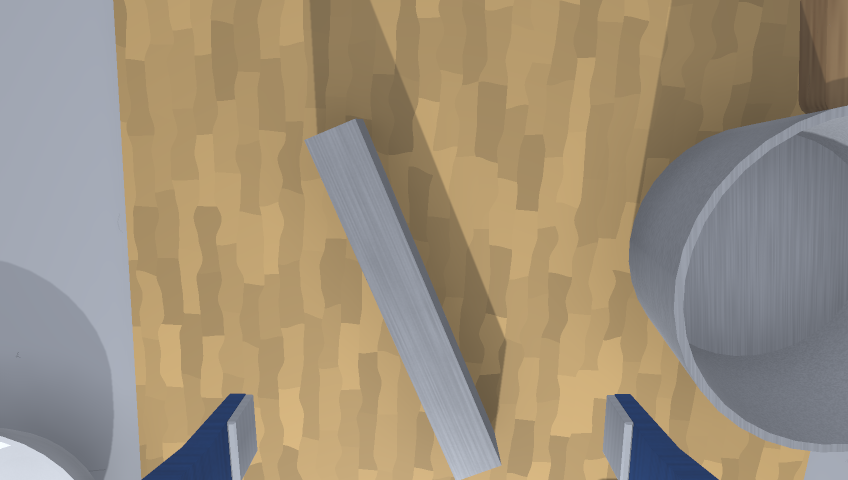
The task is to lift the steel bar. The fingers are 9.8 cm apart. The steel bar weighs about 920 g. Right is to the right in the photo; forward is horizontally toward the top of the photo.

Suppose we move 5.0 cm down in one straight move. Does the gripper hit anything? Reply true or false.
false

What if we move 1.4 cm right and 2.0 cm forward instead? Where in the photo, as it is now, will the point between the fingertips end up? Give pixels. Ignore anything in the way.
(481, 356)
